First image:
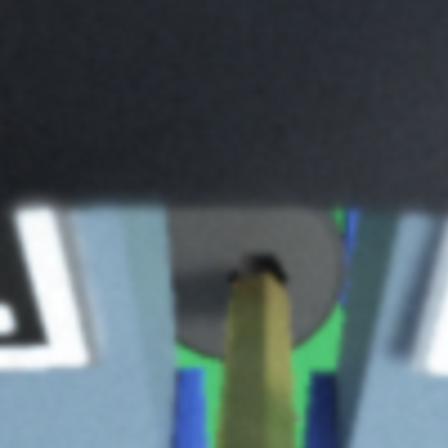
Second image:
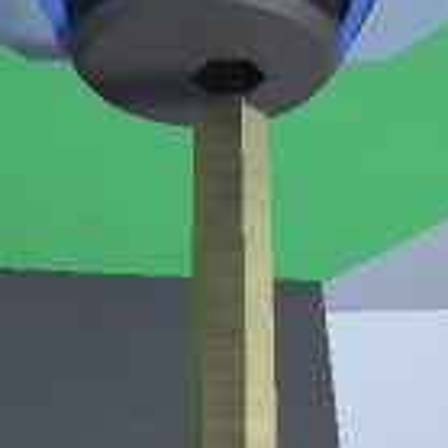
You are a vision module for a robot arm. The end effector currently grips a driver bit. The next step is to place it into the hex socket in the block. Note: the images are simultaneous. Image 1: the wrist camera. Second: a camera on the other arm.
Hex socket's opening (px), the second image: (229, 77)
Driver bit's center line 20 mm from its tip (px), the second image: (231, 267)
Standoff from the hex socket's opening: 4 mm
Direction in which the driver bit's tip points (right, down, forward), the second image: [0.00, -0.92, 0.38]
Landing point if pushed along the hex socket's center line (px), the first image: (258, 290)

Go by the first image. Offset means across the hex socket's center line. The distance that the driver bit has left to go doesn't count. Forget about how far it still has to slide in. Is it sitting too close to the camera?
No

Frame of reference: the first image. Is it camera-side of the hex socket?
No.
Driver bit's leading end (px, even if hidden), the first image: (258, 298)
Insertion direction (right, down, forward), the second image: [0.00, -0.92, 0.38]
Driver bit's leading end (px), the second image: (229, 114)

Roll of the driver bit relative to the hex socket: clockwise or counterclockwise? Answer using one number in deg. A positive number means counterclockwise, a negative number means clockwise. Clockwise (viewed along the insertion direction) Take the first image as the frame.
14

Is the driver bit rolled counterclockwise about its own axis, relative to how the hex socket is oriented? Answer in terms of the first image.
Yes
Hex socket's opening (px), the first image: (258, 278)
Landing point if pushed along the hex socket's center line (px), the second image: (229, 86)
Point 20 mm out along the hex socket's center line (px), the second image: (231, 227)
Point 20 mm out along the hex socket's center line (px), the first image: (257, 318)
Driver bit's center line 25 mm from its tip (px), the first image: (256, 354)
